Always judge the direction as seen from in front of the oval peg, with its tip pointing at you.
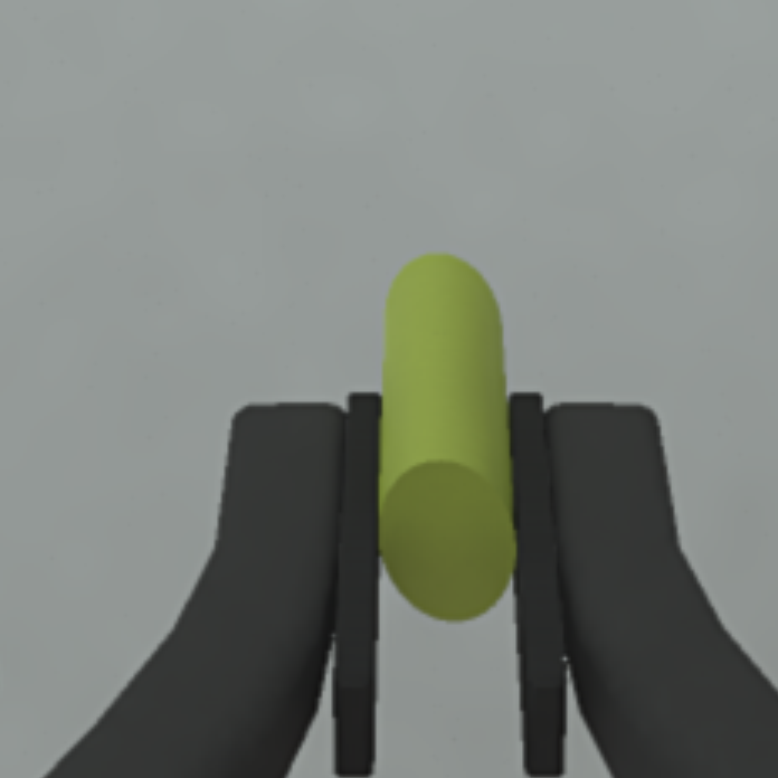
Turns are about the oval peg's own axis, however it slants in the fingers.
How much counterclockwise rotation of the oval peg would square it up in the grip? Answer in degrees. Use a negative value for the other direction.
10
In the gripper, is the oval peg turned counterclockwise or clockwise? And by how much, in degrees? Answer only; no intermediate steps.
10° clockwise
